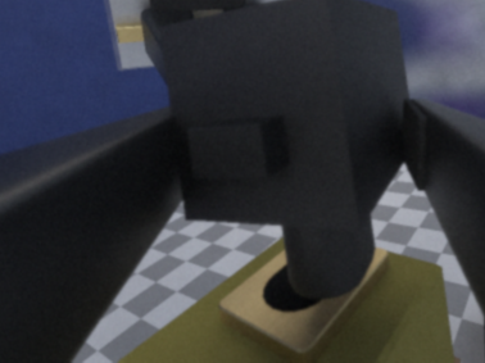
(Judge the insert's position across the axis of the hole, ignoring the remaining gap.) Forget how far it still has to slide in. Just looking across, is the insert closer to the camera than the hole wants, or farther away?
closer
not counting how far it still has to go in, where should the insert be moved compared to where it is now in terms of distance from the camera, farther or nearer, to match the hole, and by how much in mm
farther, 10.2 mm
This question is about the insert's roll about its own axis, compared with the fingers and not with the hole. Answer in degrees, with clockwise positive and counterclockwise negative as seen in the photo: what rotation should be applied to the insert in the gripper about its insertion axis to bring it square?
-23.5°
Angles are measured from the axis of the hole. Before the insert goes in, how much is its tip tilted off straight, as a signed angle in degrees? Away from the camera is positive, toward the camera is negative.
-3.9°
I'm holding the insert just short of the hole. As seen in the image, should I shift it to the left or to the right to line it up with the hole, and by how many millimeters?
To the left, 7.2 mm
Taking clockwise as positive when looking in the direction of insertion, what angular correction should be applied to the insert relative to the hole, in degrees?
14.1°
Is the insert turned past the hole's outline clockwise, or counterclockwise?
counterclockwise
